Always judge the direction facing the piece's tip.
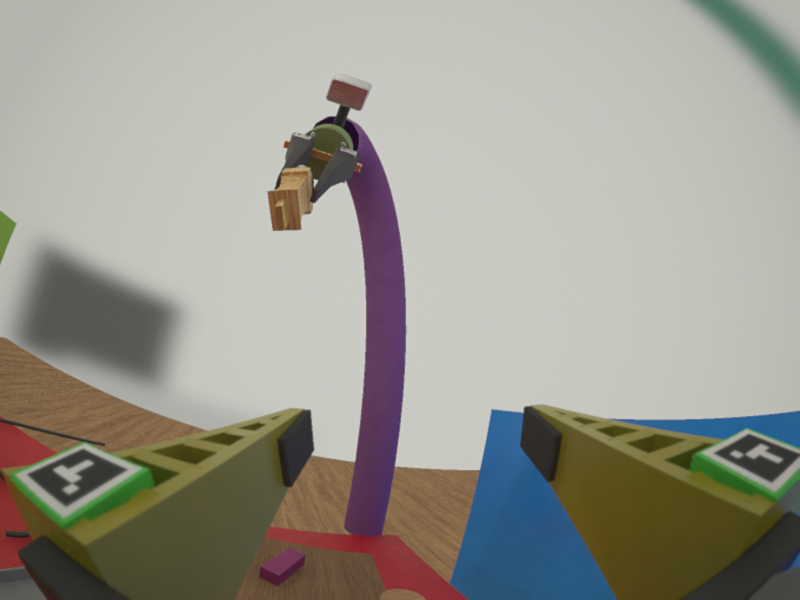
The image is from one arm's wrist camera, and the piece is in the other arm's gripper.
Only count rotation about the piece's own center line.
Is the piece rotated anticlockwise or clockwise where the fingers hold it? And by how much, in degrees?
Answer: anticlockwise, 21 degrees
